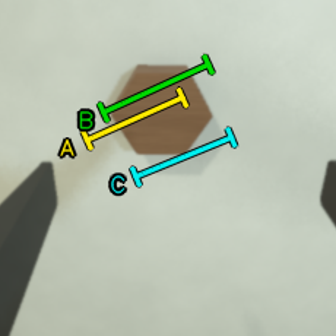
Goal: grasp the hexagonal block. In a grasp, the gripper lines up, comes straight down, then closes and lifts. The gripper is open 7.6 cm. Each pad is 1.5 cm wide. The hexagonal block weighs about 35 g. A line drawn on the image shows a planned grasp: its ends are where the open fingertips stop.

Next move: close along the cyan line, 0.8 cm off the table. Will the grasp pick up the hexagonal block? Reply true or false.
false
